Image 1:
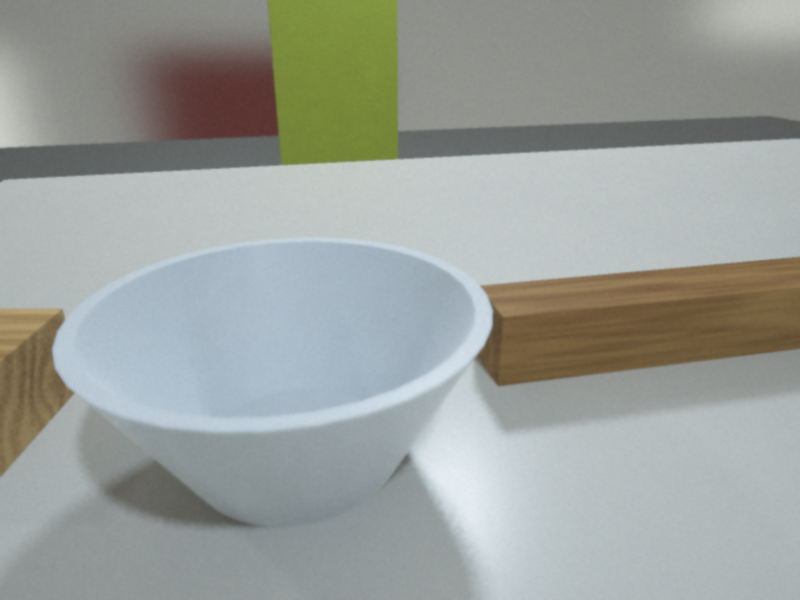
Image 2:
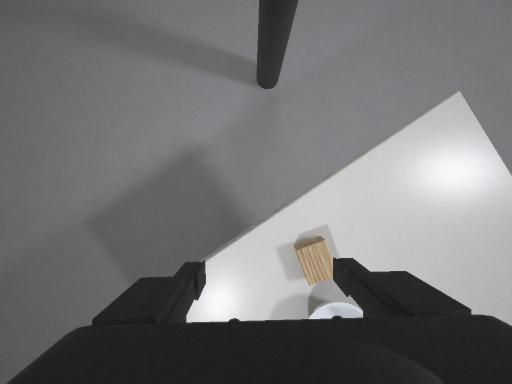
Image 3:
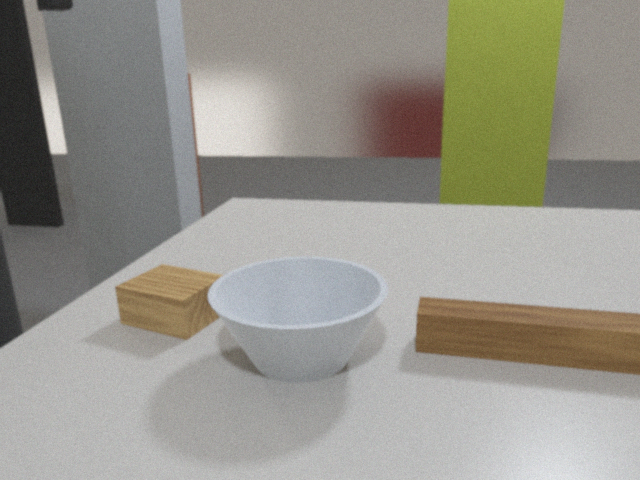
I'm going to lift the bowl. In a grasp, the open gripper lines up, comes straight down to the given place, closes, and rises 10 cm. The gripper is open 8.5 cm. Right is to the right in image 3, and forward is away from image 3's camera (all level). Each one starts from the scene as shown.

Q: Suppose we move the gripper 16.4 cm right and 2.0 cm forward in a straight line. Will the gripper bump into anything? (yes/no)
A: no

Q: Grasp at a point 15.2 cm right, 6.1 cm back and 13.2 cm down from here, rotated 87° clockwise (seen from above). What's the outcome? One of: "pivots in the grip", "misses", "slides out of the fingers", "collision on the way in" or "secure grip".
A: misses

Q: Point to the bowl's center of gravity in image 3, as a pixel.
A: (300, 325)

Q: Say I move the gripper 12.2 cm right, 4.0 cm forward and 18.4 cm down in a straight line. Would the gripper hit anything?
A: Yes.
